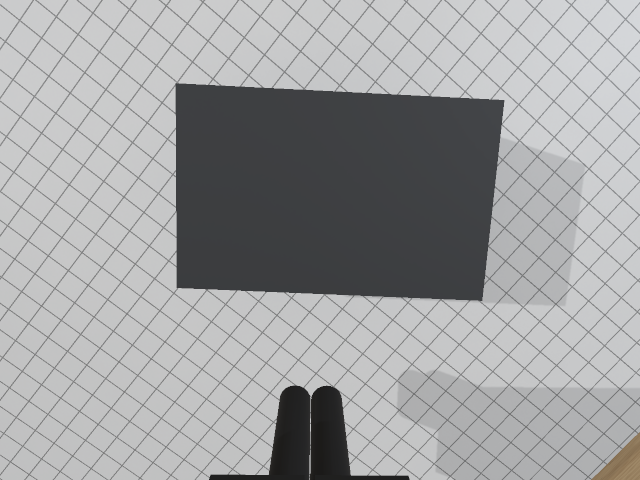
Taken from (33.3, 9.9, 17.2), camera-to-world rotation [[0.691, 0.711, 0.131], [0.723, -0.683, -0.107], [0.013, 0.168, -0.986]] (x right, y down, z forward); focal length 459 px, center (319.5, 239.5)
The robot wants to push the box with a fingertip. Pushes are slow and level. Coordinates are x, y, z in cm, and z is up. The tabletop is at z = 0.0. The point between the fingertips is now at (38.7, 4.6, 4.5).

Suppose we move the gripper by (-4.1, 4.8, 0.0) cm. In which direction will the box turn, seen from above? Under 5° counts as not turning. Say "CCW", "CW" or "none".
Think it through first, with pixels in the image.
The push goes from (310, 415) to (331, 207).
In the image, it goes mostly up.
The center of mass is at (331, 190). Projected to the push's height, it's at (334, 194).
The push's line passes through the center of mass.
Pushing up, through the center of mass, slides it with almost no turn.
Answer: none
